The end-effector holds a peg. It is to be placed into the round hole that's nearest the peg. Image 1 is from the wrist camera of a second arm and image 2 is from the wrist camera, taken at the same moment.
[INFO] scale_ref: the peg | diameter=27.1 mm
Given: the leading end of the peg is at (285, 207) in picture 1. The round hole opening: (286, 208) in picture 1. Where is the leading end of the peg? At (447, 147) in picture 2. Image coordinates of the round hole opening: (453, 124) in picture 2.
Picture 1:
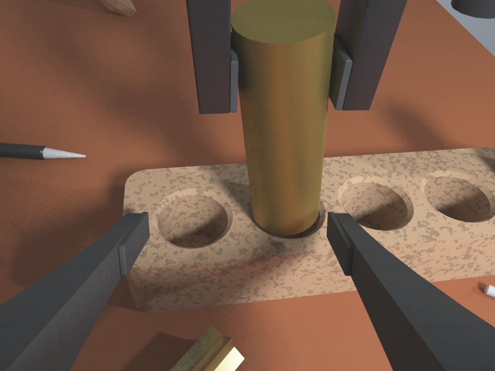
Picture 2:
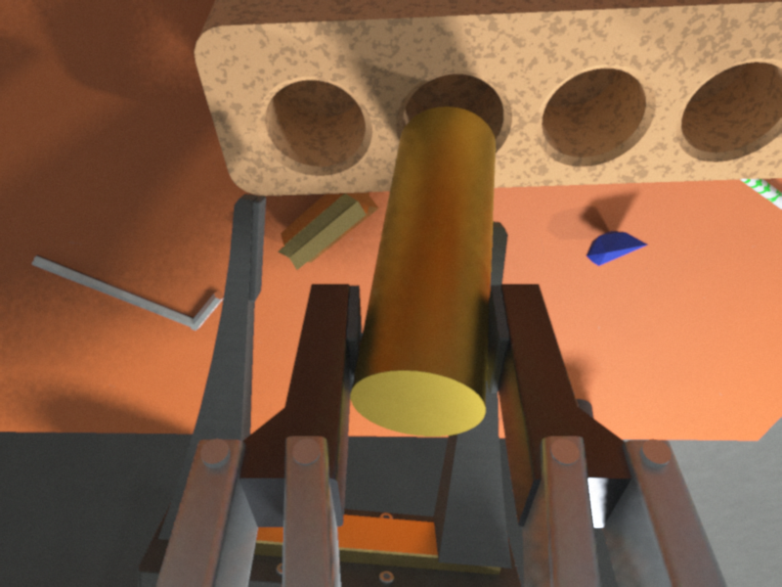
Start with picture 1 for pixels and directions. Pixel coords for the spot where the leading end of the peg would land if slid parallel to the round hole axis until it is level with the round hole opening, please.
(283, 216)
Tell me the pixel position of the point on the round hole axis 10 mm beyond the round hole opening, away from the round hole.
(289, 192)
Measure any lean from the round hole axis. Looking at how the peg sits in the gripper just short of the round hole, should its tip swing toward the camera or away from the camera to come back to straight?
Its tip should swing 6° toward the camera.
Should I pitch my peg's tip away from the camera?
No.
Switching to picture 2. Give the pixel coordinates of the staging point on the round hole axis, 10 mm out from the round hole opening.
(456, 145)
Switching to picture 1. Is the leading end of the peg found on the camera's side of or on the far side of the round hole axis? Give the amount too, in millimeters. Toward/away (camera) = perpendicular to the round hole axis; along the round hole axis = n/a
Camera's side, 4.4 mm
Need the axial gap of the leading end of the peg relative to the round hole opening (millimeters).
5.4 mm
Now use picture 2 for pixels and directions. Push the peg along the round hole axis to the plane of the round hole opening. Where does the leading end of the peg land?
(446, 136)
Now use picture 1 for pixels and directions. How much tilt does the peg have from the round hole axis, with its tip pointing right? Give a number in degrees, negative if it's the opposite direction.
6
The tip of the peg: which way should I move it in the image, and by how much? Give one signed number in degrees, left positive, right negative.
6°
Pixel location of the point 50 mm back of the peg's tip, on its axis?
(283, 110)
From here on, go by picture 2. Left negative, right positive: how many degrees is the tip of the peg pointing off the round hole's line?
8°
